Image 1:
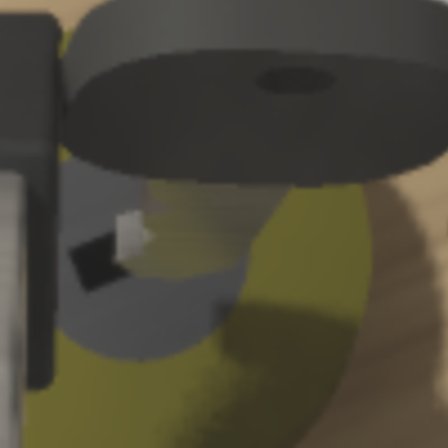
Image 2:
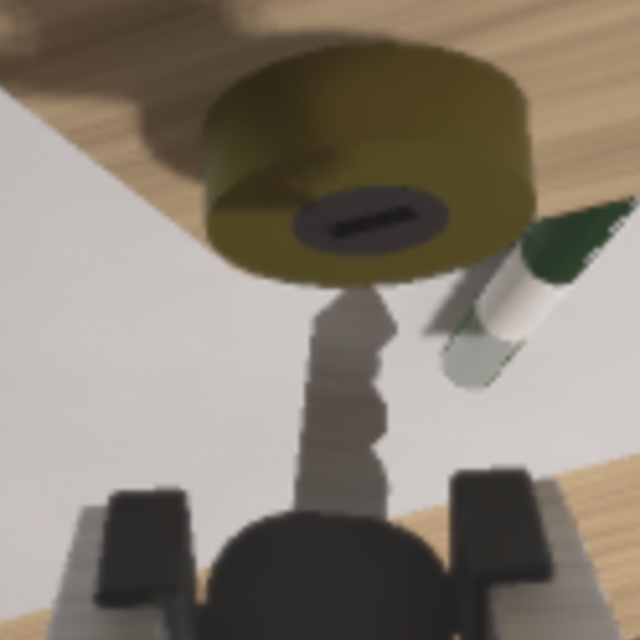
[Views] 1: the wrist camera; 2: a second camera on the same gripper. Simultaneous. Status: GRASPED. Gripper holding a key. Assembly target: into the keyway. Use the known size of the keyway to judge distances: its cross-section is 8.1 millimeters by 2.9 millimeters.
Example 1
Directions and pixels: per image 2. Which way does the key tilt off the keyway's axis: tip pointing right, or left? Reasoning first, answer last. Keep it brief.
Tip at (362, 292)
20 mm back along its center line: (338, 525)
If it were straight, that would be at (378, 522)
The difference has a component of 40.2 px left
At about 12.27 px/mm, that's 40.2 / 12.27 = 3.3 mm
Its back end leans asin(3.3 / 20) = 9° that way, so its tip points right
Answer: right
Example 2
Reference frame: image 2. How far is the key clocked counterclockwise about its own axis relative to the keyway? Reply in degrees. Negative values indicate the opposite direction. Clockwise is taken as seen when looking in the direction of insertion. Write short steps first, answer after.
Across its tip, its midline runs from (349, 291) to (376, 294)
Matched to the keyway, that would run from (350, 293) to (375, 292)
So it's rolled about 23° clockwise
Answer: -23
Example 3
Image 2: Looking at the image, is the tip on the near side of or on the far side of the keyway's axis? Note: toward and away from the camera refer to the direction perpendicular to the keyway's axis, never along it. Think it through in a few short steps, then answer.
Image 2: tip at (362, 292), keyway at (370, 222)
Image 1: tip at (159, 256), keyway at (137, 246)
Let g be the gap along the axis, d the offset away from image 2's camera, and s the offset to the right in image 2
s ≈ -1.1 mm
In image 2 it looks 5.7 mm out along the axis: 0.91 g + 0.42 d = 5.7
In image 1 it looks -0.5 mm out along the axis: 0.24 g + 0.97 d - 0.1 s = -0.5
Solving: g = 7.4 mm, d = -2.5 mm
Answer: near side
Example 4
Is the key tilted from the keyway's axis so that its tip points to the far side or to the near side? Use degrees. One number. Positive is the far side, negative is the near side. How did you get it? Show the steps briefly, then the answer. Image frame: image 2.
If it were straight, the key would be seen about 67° from end-on
It's seen about 70° from end-on
Its back end leans 70 - 67 = 3° to the far side, so its tip points to the near side
Answer: -3
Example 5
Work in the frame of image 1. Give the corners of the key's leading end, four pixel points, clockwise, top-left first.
(139, 233), (178, 235), (179, 279), (139, 277)
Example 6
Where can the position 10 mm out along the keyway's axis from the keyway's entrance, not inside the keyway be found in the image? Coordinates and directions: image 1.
(140, 204)
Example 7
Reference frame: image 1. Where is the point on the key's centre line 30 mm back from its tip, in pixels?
(269, 85)
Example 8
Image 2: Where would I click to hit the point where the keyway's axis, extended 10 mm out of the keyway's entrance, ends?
(378, 331)
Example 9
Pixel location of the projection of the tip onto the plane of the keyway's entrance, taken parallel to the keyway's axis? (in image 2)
(357, 210)
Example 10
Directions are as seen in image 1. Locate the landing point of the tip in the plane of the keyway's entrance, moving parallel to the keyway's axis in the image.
(156, 286)
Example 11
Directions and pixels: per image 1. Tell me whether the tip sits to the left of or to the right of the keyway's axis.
right
